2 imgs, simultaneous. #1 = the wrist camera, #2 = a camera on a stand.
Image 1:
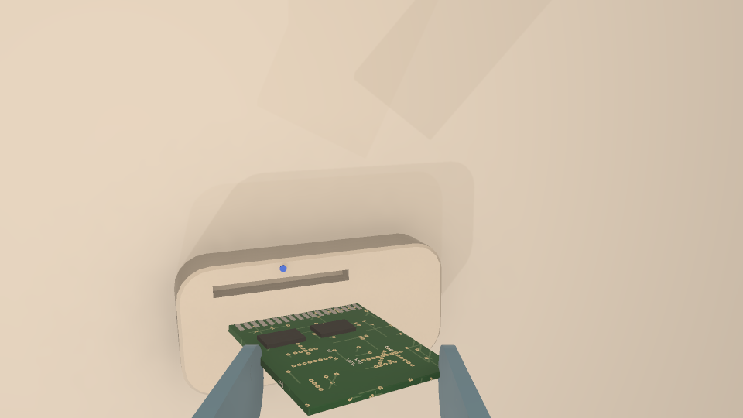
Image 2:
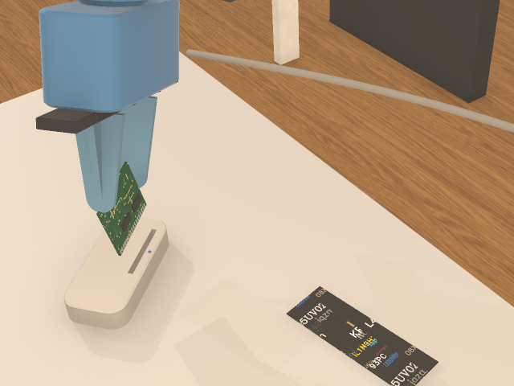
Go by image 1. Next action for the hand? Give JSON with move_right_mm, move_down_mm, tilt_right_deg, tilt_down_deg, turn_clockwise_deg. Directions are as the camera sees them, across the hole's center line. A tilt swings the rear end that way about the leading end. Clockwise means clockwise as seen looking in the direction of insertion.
{"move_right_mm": 0.1, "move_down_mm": -3.8, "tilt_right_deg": -14, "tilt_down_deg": -3, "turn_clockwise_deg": -5}

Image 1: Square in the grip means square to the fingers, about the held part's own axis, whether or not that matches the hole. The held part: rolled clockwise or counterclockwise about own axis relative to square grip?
clockwise

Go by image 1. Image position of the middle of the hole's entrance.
[283, 283]

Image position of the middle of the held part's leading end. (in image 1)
[297, 316]

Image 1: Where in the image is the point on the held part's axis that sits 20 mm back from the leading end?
[336, 347]

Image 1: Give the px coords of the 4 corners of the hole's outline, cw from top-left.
[212, 286], [348, 269], [348, 280], [213, 298]

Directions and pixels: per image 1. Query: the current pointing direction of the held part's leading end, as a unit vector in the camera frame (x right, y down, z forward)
[-0.57, -0.22, 0.79]

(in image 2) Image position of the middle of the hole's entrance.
[142, 250]

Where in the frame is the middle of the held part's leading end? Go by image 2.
[133, 229]

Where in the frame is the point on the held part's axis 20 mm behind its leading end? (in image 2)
[123, 209]

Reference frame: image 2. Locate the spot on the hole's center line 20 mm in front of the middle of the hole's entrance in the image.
[138, 225]

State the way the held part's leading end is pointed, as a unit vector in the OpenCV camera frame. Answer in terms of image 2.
[0.17, 0.60, 0.78]

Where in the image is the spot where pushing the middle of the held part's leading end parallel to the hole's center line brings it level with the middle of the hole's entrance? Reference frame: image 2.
[136, 249]

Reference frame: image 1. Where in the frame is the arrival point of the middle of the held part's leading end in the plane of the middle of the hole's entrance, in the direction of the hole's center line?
[283, 295]

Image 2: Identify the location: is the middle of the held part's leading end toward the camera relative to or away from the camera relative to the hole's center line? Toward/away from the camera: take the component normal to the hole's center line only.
away

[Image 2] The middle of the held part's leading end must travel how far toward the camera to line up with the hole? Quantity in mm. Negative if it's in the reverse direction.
2.0
